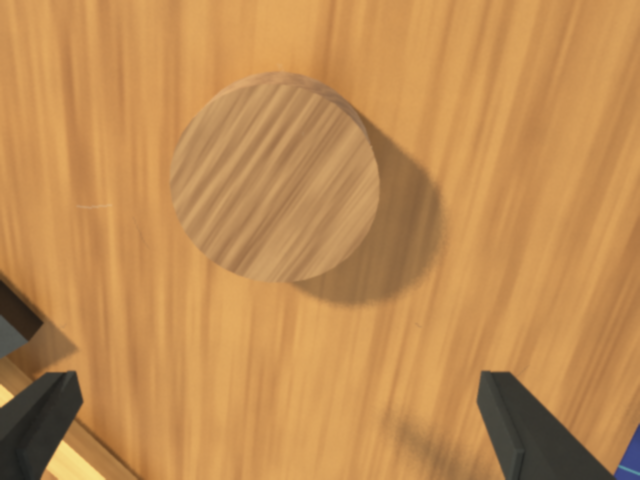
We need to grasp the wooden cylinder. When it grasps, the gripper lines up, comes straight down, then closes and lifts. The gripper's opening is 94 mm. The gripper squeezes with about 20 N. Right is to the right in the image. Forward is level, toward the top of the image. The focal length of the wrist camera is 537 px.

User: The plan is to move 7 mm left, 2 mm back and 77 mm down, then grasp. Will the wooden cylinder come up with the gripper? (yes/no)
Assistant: no
